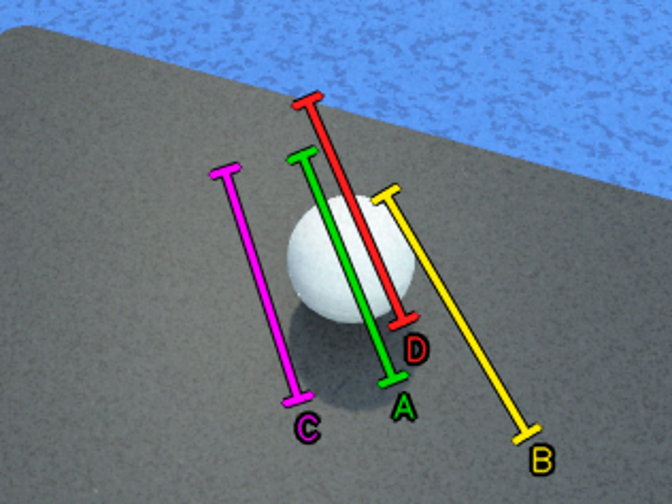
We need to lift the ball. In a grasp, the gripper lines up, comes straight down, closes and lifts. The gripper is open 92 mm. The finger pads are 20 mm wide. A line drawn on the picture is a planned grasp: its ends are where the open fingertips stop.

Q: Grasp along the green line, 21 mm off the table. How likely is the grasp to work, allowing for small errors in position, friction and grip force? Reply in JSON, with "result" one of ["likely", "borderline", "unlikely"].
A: {"result": "likely"}
